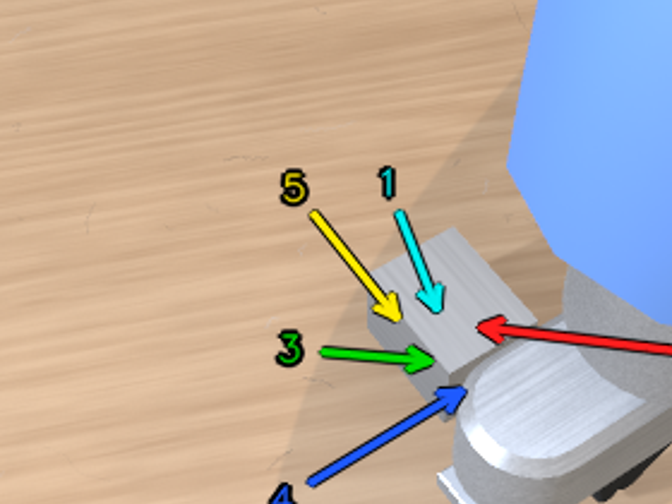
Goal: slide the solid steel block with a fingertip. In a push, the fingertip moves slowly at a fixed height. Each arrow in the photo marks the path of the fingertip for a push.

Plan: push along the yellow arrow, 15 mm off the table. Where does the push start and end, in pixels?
From [314, 214] to [396, 316]

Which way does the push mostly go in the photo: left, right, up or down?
down

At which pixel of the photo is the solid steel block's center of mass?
[448, 324]

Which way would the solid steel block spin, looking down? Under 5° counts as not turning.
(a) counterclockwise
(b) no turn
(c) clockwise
a
